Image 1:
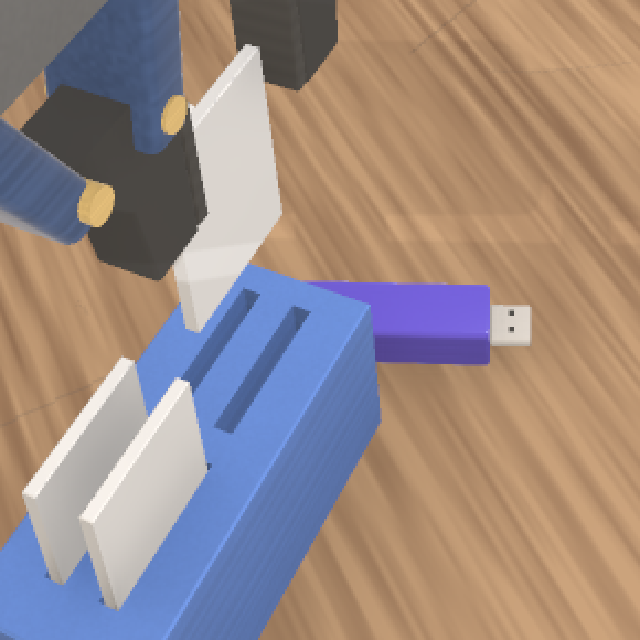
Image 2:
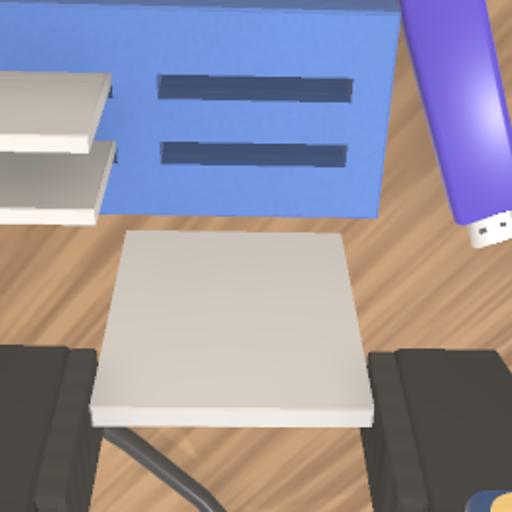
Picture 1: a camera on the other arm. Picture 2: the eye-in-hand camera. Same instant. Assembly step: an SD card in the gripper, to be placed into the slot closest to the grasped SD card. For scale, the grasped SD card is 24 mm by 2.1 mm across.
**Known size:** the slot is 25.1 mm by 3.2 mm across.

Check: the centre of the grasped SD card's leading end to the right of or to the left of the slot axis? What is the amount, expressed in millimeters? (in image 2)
2.5 mm left
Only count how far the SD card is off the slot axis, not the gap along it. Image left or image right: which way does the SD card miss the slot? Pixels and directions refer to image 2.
Image left
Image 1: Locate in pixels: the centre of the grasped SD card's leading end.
(235, 270)
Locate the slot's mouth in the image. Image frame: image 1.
(263, 367)
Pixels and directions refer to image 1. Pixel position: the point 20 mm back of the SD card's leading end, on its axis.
(218, 168)
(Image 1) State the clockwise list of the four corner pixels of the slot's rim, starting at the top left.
(292, 305), (310, 311), (231, 434), (213, 426)
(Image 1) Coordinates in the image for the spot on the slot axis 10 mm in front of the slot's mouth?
(256, 324)
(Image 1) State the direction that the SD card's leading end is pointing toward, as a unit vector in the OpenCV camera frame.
[0.10, 0.77, 0.63]
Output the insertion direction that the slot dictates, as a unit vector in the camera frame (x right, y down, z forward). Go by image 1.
[0.10, 0.77, 0.63]
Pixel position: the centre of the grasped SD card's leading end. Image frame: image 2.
(234, 239)
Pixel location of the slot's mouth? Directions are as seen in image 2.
(253, 154)
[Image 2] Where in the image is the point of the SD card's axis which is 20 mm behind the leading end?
(233, 339)
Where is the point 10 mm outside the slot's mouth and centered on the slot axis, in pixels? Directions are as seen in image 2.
(254, 186)
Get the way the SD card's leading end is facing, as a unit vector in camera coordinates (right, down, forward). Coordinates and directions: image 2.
[-0.03, -0.61, 0.79]
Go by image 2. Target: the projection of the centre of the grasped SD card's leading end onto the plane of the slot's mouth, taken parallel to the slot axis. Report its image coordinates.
(234, 153)
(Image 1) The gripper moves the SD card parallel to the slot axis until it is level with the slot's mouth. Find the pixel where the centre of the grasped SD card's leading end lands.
(254, 379)
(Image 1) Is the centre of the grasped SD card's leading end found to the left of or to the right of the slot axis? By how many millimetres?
1.6 mm left
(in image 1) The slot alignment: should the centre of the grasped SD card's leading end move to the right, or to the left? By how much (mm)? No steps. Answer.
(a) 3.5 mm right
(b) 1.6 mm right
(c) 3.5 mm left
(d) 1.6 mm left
b
